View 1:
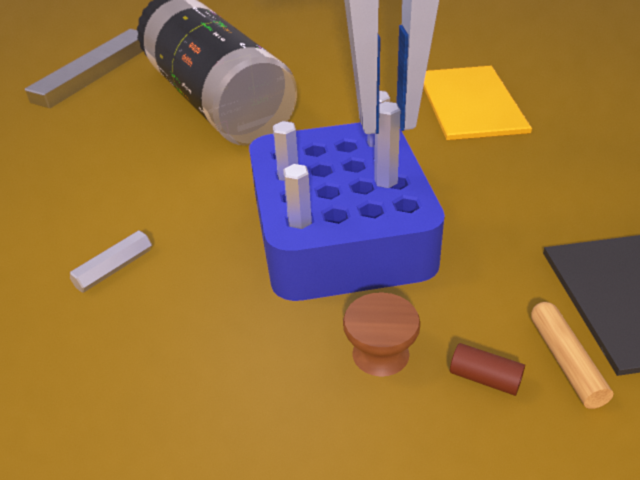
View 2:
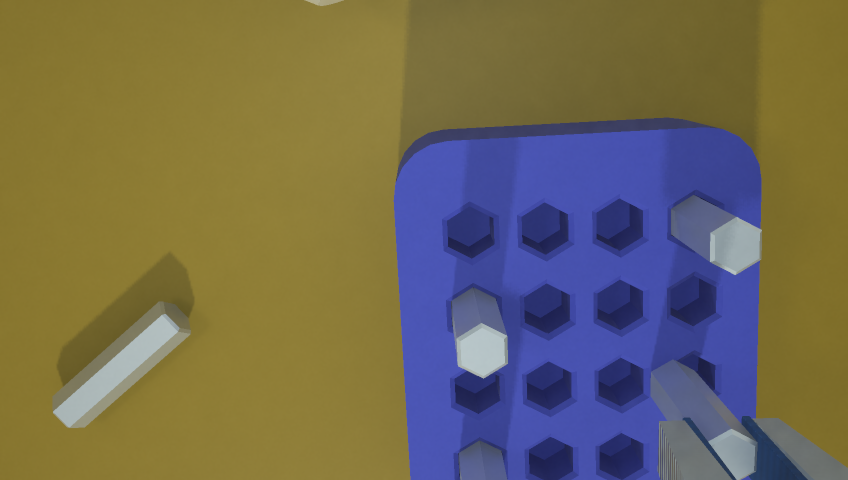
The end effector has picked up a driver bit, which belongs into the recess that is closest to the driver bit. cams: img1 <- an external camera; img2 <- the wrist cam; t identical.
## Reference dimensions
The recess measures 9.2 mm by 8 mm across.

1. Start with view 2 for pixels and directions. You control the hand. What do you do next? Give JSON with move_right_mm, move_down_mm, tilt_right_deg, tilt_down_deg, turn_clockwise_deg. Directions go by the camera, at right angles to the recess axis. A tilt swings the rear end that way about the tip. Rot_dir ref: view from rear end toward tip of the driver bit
{"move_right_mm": 4.0, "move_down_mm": -0.3, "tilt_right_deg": 0, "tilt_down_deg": 0, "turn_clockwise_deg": -1}
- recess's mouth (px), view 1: [396, 181]
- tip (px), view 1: [385, 182]
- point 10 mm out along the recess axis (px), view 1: [397, 158]
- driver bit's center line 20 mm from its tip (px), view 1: [387, 135]
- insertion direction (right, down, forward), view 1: [0.04, 0.76, 0.65]
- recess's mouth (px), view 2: [694, 380]
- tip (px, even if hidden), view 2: [671, 382]
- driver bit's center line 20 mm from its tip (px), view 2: [707, 428]
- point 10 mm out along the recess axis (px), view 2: [712, 401]
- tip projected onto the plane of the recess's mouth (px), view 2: [671, 381]
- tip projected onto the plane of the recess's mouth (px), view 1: [385, 182]
